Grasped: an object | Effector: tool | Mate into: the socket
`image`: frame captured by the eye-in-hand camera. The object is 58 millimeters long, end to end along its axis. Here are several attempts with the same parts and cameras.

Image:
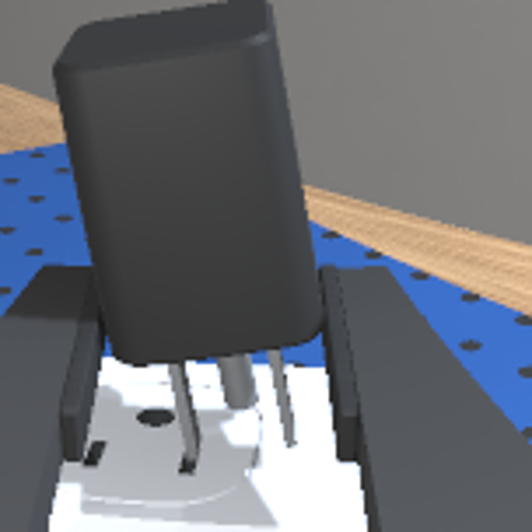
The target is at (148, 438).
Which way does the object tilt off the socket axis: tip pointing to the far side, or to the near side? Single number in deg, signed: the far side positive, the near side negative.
-2
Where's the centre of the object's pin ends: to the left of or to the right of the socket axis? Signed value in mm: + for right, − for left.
12.7
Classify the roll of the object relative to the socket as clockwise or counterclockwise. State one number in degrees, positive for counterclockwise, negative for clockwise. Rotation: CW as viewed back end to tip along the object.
6
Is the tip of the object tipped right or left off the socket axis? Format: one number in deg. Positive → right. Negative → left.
9
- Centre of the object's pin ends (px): (242, 424)
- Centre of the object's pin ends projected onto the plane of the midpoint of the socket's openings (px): (243, 437)

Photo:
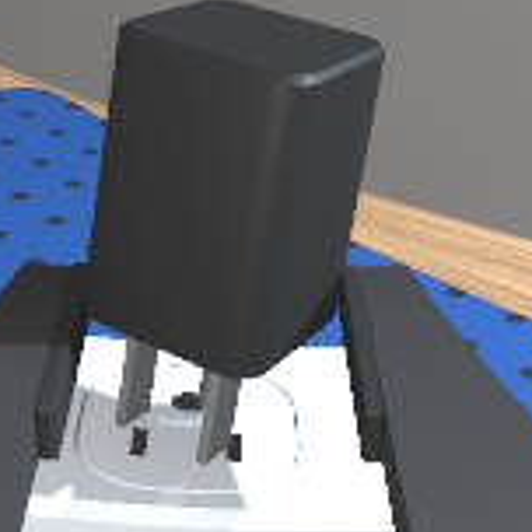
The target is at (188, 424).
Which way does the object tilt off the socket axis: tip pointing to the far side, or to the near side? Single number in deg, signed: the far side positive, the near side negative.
-1
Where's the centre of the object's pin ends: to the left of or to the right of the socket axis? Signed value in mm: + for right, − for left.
0.5
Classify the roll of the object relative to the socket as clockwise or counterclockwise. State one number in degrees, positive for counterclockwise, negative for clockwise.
-30
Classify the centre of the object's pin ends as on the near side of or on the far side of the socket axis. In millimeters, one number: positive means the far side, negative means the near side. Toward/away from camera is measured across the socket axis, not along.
-1.7
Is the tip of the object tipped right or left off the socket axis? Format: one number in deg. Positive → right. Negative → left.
-6
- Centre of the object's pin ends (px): (191, 422)
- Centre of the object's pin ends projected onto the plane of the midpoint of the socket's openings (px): (191, 431)

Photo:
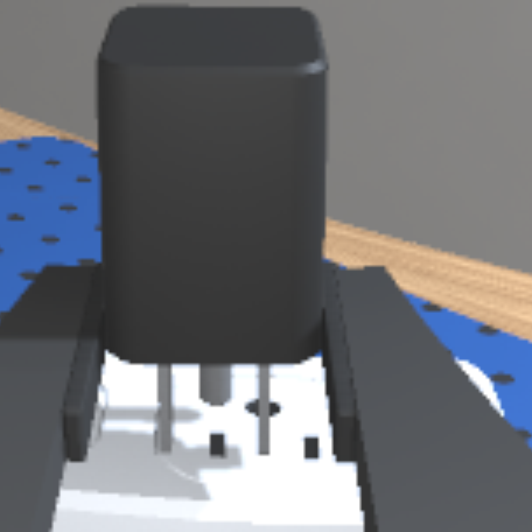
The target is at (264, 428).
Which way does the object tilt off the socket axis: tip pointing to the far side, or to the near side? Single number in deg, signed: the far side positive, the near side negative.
4
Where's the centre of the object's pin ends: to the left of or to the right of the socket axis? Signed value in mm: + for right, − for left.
-6.7
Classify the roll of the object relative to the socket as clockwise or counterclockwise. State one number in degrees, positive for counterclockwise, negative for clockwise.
0
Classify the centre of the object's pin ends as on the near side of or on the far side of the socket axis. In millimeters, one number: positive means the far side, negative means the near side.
-3.0
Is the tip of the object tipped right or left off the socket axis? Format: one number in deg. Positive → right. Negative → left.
3
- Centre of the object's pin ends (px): (215, 421)
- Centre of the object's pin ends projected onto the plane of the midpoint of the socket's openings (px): (214, 435)

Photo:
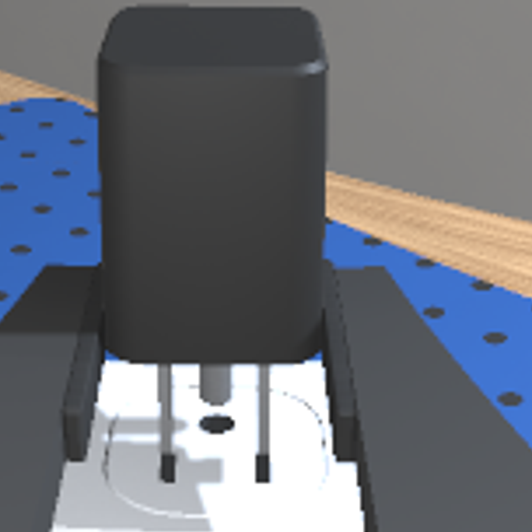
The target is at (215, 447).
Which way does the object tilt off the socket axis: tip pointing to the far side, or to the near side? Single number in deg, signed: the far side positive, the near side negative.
0
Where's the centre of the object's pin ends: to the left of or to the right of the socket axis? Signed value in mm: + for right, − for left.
0.0
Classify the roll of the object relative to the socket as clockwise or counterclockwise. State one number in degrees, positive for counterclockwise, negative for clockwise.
0
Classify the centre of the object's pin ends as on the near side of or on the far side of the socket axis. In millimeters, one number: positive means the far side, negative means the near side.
0.0
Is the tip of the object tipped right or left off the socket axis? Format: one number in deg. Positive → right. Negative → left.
0
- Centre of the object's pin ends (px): (215, 421)
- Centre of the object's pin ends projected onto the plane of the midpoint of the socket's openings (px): (215, 447)

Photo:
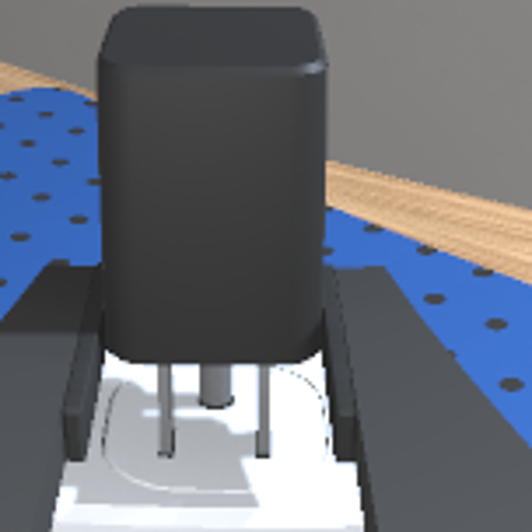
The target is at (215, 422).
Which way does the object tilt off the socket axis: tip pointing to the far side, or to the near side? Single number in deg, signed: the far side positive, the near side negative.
0
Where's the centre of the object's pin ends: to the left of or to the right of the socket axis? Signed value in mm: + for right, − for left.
0.0
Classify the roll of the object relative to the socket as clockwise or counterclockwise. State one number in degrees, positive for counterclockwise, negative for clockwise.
0
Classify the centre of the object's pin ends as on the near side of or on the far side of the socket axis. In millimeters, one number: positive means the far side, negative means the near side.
0.0
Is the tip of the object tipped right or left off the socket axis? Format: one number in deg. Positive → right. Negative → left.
0
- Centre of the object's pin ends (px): (215, 421)
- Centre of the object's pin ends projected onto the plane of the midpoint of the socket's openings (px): (215, 422)

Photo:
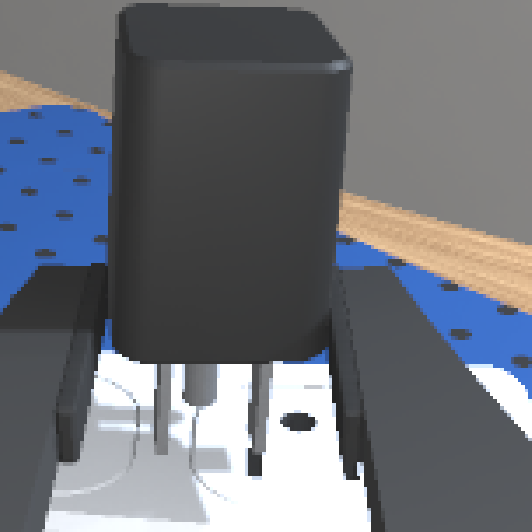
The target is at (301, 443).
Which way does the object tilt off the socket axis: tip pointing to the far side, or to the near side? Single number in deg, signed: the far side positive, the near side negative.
0
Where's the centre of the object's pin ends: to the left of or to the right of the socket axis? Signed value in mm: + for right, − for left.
-13.4
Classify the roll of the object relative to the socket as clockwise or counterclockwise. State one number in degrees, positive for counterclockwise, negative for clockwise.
8
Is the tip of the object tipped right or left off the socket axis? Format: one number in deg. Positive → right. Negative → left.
0
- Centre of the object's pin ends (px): (203, 423)
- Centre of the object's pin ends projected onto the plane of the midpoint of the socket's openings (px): (202, 439)

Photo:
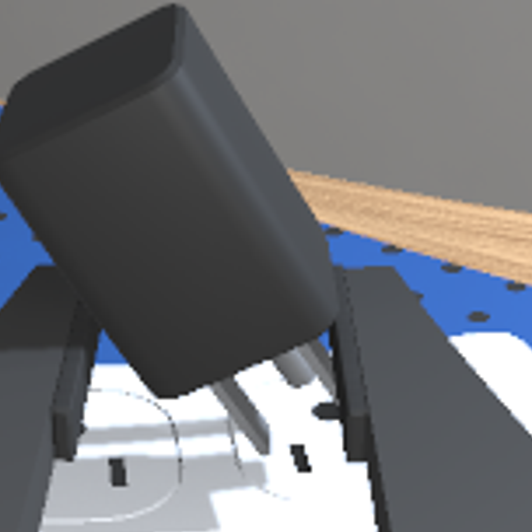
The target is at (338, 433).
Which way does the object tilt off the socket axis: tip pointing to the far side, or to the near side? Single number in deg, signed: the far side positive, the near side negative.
7
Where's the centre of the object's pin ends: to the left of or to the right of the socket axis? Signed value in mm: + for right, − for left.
-4.5
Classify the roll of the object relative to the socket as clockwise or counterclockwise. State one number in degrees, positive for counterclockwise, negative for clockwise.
-8
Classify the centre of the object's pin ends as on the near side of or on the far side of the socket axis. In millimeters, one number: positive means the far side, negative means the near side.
-1.5
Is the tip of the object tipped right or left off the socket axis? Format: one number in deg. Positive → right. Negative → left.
28
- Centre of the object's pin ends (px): (306, 403)
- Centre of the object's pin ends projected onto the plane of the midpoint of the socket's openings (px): (305, 438)

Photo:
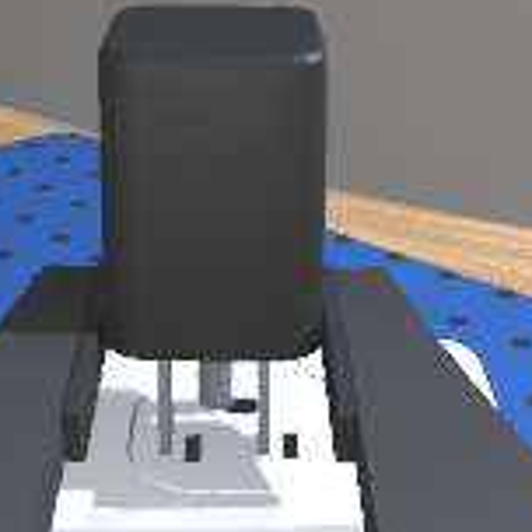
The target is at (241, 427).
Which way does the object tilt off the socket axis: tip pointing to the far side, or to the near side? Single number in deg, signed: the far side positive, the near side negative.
0
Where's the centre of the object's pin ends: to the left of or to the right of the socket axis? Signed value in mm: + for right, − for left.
-3.5
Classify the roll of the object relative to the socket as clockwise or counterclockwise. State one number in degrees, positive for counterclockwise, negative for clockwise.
0
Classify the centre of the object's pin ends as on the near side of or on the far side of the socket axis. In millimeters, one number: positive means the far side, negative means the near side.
0.4
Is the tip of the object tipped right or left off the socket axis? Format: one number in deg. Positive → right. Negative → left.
-2
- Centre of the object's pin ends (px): (215, 424)
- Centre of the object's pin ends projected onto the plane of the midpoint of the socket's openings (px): (215, 427)
